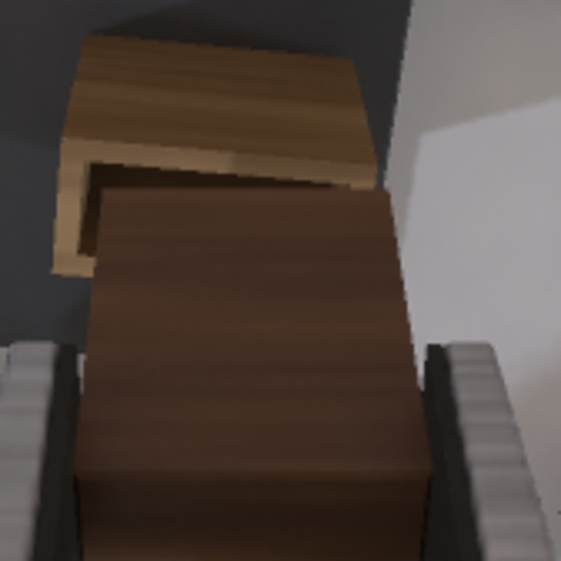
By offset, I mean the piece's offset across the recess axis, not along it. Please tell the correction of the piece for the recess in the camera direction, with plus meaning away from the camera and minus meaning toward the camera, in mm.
+6.3 mm

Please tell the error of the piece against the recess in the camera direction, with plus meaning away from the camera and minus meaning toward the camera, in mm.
-6.3 mm

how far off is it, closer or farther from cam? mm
closer, 6.3 mm

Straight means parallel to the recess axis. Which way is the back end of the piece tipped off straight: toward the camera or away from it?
The back end is tipped away from the camera.

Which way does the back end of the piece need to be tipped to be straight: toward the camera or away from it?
The back end needs to be tipped toward the camera.

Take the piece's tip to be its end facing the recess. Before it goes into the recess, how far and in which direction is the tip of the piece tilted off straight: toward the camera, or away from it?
11.1° toward the camera

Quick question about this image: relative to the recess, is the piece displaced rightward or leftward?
It's displaced rightward.

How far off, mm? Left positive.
-3.6 mm

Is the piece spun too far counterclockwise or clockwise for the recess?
Counterclockwise

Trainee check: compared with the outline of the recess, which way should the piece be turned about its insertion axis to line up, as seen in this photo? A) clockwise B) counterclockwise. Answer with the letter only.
A
